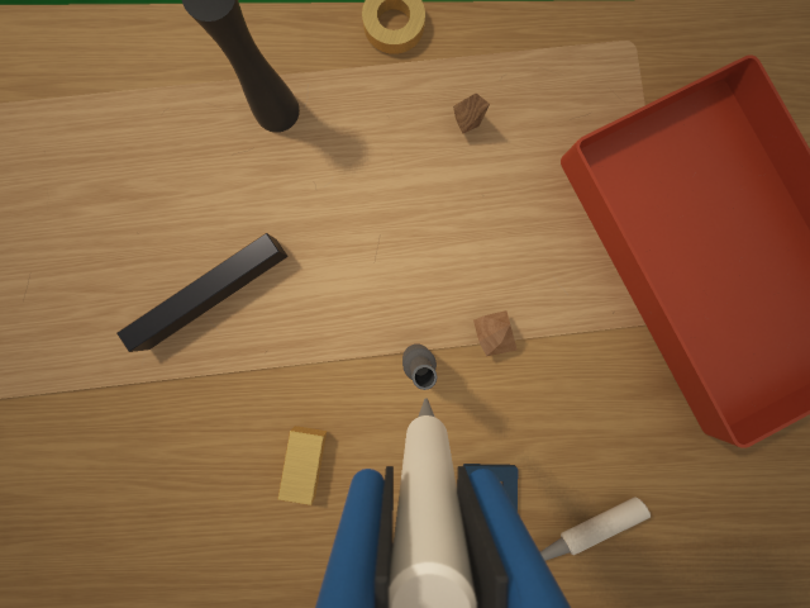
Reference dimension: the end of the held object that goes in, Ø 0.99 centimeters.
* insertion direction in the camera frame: [-0.01, 0.05, 1.00]
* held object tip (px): (426, 400)
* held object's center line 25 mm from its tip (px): (426, 420)

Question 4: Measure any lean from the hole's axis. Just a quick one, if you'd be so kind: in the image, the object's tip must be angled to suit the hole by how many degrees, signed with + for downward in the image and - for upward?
+5°

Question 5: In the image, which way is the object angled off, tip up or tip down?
Tip up
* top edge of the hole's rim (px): (424, 367)
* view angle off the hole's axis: 11°
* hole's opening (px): (424, 377)

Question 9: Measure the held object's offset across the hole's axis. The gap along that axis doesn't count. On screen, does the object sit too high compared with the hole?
No

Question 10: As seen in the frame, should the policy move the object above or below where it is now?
Above
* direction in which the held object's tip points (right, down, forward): [0.06, -0.03, 1.00]

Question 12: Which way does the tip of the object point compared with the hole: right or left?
Right

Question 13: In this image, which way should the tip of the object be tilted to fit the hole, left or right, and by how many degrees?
Left, 4 degrees
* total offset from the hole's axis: 7.1 mm
